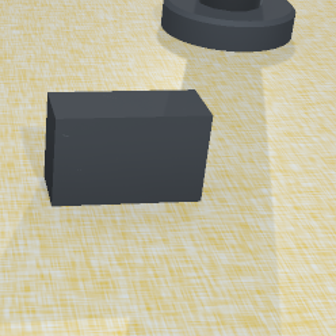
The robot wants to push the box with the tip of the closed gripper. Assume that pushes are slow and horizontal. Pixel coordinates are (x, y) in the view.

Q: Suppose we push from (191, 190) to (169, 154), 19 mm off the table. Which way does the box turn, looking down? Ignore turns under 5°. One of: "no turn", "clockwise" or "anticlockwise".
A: anticlockwise
